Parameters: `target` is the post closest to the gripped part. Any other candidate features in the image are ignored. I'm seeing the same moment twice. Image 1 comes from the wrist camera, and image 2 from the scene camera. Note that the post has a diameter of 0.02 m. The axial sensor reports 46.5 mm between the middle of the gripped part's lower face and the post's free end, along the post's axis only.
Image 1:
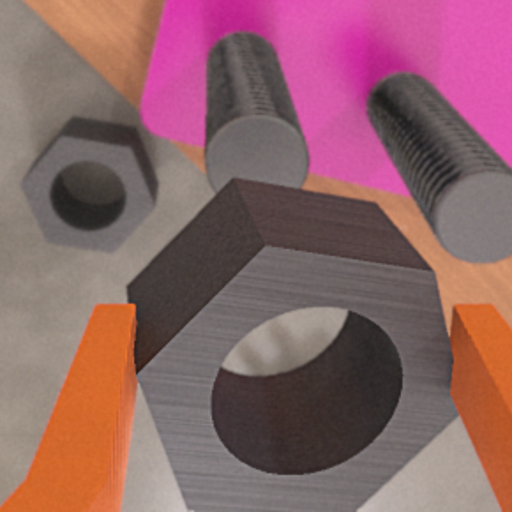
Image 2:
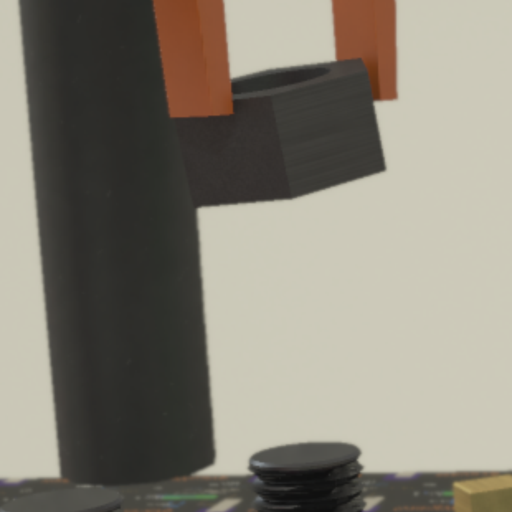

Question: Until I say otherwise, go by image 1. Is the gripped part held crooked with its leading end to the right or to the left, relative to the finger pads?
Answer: left
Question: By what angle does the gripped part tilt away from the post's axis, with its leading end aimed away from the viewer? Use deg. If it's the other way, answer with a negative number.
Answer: -2
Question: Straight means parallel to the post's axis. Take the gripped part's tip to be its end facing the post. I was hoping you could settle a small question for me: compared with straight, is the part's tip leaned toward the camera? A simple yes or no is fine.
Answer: Yes
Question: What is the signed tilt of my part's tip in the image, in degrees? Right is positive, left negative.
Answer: -9°
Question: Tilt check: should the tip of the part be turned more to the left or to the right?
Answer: right
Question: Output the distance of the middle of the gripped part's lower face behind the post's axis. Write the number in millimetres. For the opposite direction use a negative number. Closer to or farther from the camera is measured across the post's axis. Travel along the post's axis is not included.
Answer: -1
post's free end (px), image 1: x=257, y=165
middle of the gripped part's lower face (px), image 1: x=270, y=304
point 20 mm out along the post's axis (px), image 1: x=264, y=214
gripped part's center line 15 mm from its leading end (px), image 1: x=303, y=381
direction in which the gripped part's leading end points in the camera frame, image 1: [-0.17, -0.29, 0.94]
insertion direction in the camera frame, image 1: [0.00, -0.29, 0.96]
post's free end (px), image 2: x=304, y=452
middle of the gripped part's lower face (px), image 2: x=289, y=180
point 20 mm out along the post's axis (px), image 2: x=295, y=336
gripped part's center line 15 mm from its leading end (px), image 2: x=271, y=93
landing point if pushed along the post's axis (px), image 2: x=310, y=451
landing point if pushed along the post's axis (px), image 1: x=252, y=162
